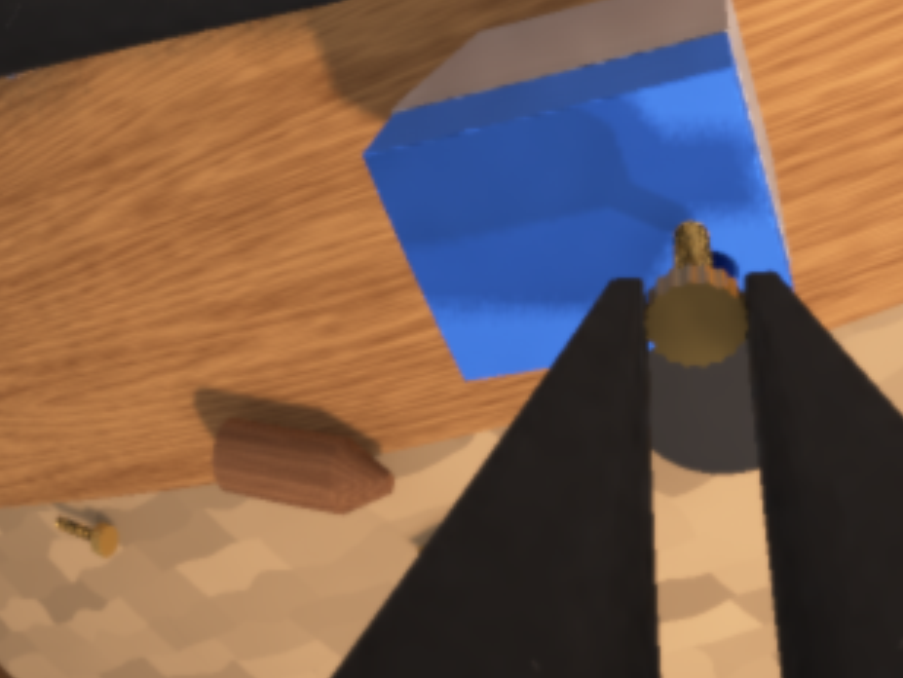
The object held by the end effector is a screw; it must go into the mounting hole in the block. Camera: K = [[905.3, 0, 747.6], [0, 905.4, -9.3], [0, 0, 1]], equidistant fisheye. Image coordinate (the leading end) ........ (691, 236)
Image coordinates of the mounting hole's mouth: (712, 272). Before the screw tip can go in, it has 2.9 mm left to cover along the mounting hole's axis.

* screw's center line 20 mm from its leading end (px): (696, 316)
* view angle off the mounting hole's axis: 33°
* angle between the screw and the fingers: 20°
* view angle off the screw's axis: 28°
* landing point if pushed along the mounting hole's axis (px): (691, 225)

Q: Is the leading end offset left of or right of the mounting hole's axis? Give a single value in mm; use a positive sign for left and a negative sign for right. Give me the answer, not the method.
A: +2.8

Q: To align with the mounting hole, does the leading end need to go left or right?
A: right

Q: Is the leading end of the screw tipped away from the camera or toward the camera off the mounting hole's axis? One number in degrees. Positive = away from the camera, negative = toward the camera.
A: +2

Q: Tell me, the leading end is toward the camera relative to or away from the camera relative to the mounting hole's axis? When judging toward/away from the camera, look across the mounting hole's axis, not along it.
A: toward

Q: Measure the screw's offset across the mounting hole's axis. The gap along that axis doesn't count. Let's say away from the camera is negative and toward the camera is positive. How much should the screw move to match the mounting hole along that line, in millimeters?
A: -7.9 mm
